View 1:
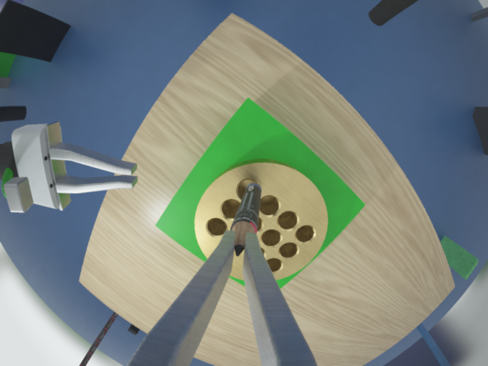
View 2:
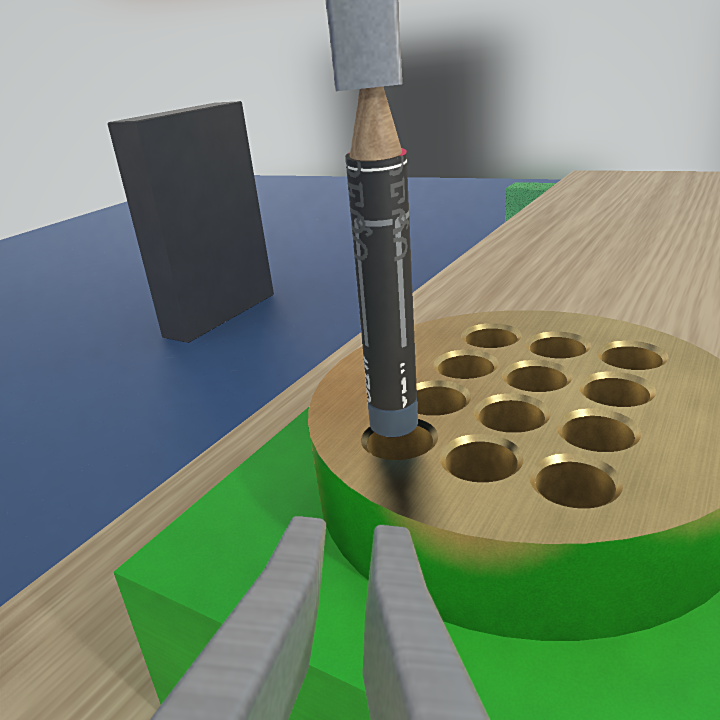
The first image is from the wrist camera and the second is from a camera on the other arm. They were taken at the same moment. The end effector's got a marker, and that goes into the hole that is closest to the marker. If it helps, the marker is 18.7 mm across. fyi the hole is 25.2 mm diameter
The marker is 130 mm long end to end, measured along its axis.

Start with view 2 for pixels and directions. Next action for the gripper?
Tilt the marker's tail end 5° farther from the camera, pivoting on its leading end. Shift the marker 6 mm closer to the camera. Then guide it straight in.
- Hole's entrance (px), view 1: (248, 190)
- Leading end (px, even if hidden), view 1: (253, 190)
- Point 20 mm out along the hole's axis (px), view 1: (247, 195)
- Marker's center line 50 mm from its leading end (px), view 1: (250, 205)
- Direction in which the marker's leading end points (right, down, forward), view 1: [0.12, -0.24, 0.96]
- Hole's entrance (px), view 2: (399, 437)
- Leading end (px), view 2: (393, 424)
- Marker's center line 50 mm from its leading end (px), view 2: (386, 307)
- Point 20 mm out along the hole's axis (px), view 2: (395, 391)
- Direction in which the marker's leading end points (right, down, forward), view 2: [0.08, 0.86, 0.51]
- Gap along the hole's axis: 2 mm
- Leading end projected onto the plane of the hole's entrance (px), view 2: (394, 428)
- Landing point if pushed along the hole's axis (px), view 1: (253, 189)

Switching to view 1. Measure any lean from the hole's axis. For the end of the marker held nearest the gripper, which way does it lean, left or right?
left

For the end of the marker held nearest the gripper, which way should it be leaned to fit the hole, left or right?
right
